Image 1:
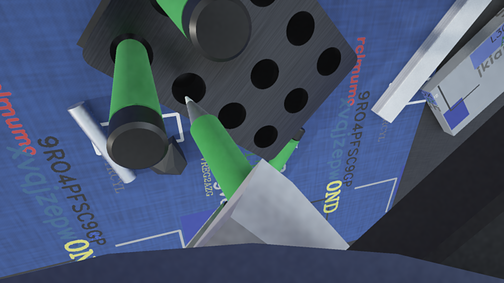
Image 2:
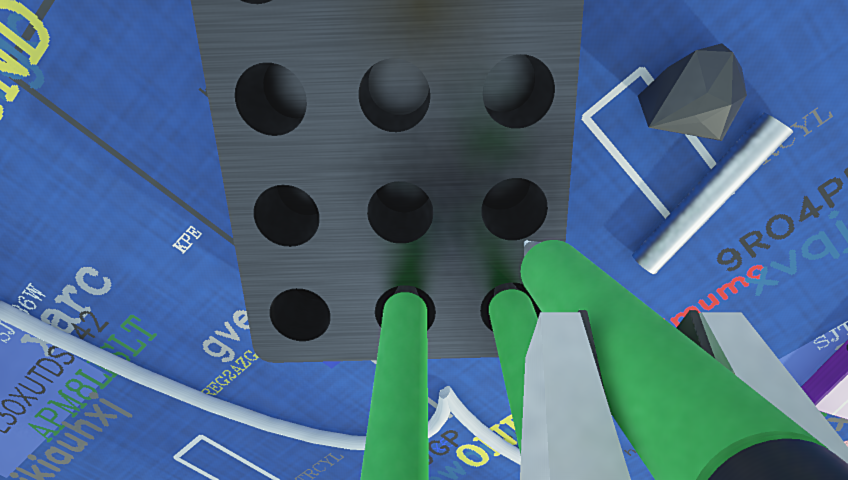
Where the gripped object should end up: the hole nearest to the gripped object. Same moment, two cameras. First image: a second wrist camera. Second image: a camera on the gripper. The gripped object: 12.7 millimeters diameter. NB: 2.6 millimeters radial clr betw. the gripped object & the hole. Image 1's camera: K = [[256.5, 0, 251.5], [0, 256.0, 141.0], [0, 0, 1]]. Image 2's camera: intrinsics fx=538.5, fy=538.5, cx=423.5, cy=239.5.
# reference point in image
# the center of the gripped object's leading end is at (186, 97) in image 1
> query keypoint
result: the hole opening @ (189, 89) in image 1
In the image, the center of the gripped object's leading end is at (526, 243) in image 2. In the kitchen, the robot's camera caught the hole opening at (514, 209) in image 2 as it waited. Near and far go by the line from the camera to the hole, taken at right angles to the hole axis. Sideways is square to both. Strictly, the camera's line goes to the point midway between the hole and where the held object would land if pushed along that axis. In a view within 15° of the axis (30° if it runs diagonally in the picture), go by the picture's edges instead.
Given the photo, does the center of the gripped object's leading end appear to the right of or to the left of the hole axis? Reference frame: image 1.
Left

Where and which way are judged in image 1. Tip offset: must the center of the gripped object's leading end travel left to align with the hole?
No

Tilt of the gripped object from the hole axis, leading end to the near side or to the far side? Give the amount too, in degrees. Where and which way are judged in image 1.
9° to the near side

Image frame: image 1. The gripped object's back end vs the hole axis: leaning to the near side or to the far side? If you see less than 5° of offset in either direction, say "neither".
Far side

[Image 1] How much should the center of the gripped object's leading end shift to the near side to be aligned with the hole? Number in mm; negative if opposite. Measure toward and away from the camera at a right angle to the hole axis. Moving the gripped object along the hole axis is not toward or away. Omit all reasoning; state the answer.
-2.9

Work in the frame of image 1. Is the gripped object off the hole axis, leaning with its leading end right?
No

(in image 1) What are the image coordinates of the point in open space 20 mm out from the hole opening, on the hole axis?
(197, 105)

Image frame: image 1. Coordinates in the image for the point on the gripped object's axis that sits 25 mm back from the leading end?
(205, 127)

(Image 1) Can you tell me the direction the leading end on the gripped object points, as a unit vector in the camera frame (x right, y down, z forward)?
[-0.47, -0.61, 0.64]

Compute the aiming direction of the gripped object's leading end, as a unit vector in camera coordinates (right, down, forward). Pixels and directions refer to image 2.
[-0.02, -0.22, 0.98]

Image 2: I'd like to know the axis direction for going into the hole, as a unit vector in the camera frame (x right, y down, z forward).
[0.00, -0.38, 0.92]

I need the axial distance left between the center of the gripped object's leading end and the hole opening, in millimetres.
13.6

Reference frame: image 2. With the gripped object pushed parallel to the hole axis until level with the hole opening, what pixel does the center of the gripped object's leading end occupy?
(517, 223)

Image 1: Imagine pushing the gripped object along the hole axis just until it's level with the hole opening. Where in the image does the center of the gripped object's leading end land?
(181, 87)

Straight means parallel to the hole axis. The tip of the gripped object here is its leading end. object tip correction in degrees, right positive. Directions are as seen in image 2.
5

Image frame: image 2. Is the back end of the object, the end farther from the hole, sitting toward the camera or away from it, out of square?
Toward the camera

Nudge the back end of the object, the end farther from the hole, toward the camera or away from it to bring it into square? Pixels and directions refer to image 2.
Away from it
